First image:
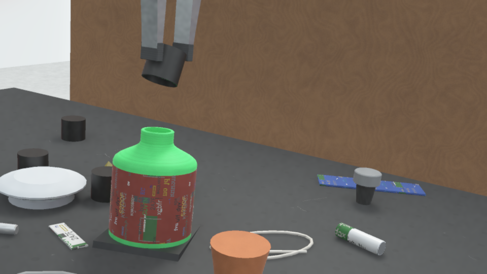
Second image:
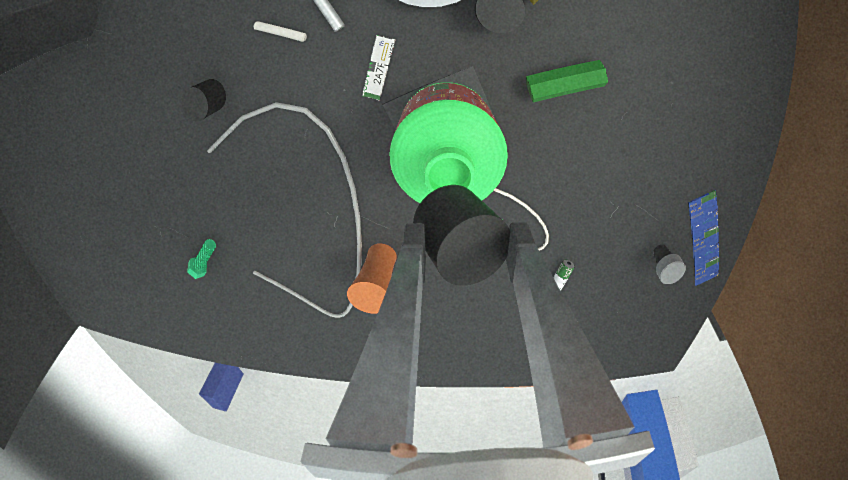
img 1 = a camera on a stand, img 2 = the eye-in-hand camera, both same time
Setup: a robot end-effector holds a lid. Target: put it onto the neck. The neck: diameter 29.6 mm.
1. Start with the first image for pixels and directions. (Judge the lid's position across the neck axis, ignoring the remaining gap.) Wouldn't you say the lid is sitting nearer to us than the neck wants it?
Yes
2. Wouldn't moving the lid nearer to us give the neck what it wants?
No
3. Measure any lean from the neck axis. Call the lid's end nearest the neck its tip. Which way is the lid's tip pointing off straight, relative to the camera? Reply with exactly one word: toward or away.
toward
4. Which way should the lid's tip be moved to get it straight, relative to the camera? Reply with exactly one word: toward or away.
away
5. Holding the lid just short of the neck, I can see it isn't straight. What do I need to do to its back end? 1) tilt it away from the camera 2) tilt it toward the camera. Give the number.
2
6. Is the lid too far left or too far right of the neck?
left
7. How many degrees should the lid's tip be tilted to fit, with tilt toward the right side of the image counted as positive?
12.6°
